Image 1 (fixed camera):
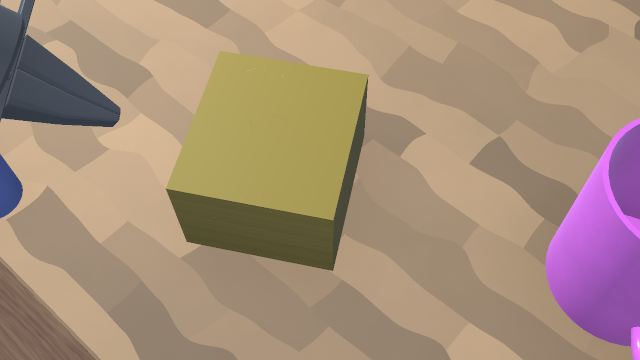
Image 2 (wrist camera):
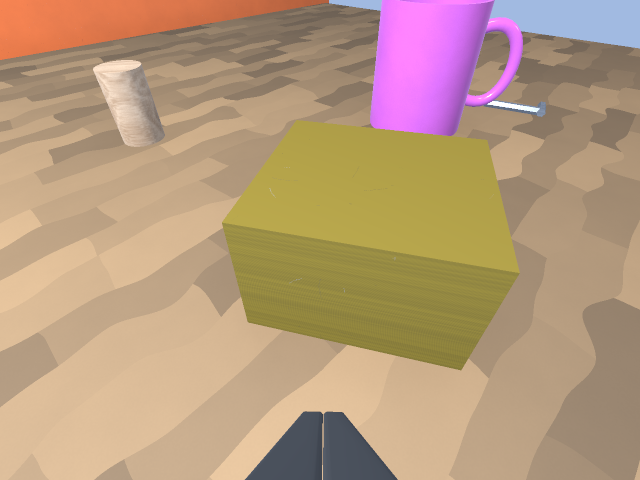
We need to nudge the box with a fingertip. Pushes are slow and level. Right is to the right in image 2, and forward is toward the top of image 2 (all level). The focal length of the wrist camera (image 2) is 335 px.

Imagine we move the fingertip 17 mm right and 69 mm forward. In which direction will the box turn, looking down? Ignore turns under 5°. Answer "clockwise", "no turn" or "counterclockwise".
no turn

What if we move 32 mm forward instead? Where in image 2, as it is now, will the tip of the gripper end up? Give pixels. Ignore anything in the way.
(322, 322)

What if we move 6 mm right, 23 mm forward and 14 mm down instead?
(339, 368)

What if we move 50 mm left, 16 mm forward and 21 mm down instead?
(178, 397)
